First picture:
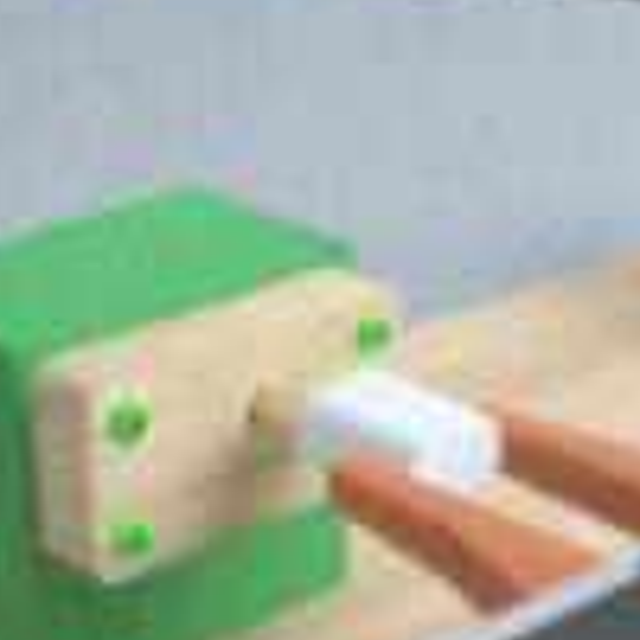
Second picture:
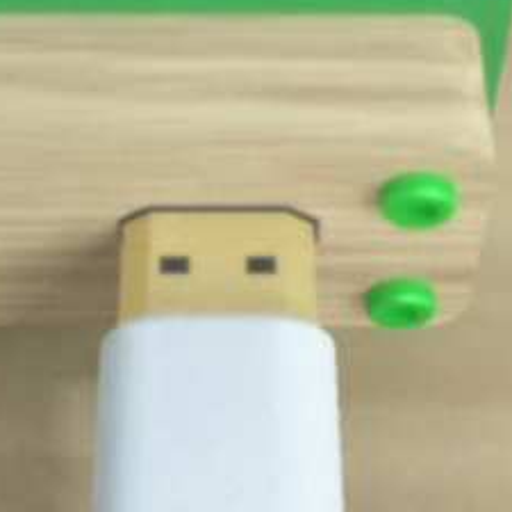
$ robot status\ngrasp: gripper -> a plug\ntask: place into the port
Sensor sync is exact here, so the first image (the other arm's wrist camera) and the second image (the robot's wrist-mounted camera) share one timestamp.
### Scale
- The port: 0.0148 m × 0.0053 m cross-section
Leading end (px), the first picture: (292, 394)
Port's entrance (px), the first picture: (291, 395)
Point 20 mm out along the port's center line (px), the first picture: (398, 443)
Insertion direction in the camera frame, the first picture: [-0.67, -0.42, 0.61]
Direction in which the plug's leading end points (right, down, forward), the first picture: [-0.67, -0.43, 0.61]
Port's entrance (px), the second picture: (218, 223)
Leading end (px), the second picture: (218, 224)
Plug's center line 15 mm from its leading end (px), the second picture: (217, 434)
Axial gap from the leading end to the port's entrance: 0.2 mm
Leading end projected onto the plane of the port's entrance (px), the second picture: (218, 222)
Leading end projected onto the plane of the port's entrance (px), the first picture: (291, 394)
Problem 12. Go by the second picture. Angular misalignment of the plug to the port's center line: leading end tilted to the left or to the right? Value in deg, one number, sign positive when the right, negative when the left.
0
